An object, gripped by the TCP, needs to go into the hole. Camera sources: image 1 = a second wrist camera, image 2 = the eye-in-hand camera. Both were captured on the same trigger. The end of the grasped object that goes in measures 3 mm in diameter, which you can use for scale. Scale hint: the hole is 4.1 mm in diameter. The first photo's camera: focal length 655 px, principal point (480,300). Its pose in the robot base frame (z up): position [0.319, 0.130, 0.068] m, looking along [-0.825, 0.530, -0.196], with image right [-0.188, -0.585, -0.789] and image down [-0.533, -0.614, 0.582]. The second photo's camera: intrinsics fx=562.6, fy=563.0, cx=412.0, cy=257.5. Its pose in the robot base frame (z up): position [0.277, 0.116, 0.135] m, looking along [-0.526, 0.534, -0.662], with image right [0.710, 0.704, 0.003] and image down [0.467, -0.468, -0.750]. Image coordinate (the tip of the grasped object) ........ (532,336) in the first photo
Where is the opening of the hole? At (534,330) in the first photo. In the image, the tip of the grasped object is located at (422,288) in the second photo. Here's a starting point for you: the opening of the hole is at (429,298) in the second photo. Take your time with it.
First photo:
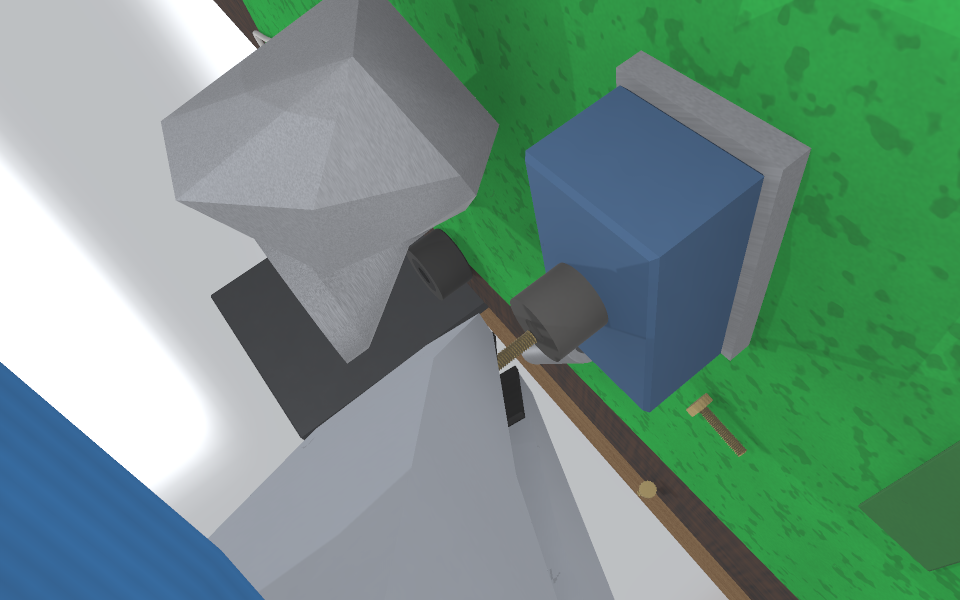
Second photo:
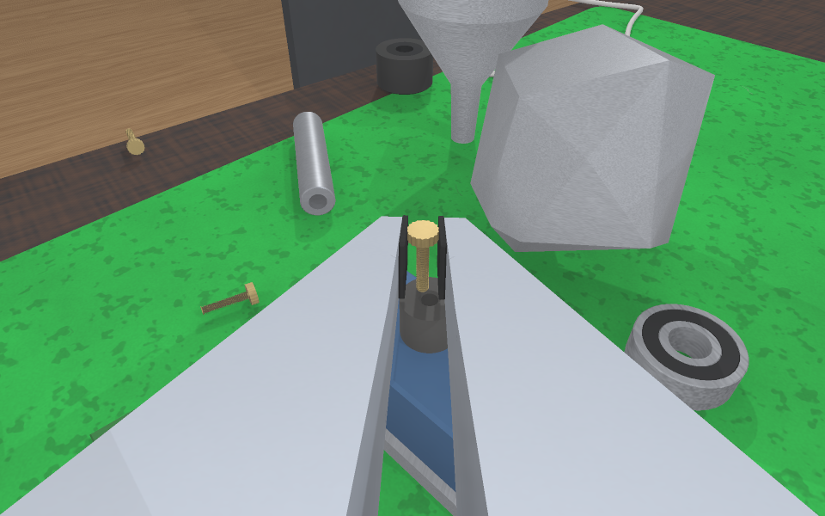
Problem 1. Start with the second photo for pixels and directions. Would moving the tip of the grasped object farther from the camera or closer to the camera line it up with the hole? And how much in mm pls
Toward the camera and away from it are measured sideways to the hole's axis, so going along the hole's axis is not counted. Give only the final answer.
3.1 mm closer

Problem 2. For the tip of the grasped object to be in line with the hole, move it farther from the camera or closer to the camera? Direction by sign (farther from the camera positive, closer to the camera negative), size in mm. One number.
-3.1

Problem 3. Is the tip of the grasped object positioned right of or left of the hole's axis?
Left

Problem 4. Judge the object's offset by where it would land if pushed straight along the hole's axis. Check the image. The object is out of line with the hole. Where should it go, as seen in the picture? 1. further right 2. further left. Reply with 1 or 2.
1

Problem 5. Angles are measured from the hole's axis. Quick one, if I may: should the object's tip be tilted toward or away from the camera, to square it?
Away

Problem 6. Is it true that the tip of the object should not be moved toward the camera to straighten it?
Yes

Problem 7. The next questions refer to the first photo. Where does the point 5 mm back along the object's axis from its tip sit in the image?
(511,352)

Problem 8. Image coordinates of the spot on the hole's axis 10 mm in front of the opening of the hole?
(492,362)

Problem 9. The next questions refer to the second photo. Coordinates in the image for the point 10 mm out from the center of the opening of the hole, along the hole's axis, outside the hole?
(430,266)

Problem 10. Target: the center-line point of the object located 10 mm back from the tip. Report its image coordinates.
(422,255)

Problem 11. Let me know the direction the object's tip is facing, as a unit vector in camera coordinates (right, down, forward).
[0.01, 0.78, 0.63]

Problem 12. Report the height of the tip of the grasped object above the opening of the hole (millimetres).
0.2

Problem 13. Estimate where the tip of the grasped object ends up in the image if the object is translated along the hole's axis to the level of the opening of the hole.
(422,288)

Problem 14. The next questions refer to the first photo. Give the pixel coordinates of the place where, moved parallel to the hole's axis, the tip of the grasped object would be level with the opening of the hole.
(533,335)

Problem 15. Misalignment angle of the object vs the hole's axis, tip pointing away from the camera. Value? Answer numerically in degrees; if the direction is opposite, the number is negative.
-2
